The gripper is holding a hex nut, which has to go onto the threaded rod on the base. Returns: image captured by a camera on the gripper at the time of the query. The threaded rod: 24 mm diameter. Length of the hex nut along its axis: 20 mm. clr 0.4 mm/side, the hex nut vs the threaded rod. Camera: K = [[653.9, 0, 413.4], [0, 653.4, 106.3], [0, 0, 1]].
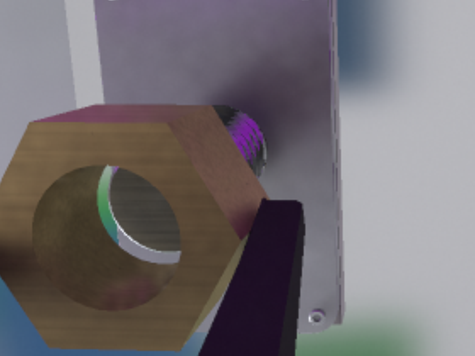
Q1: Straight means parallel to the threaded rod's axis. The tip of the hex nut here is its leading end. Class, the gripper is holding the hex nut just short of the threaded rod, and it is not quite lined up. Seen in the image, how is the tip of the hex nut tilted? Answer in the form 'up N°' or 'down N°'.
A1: down 4°
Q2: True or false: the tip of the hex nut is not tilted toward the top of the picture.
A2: True
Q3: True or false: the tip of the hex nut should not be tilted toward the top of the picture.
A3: False
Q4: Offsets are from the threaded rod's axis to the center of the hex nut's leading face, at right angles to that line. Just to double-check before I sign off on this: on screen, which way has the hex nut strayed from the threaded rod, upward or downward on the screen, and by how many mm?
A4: Upward, 1 mm
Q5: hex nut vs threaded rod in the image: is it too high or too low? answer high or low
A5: high
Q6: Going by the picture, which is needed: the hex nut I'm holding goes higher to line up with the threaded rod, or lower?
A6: lower
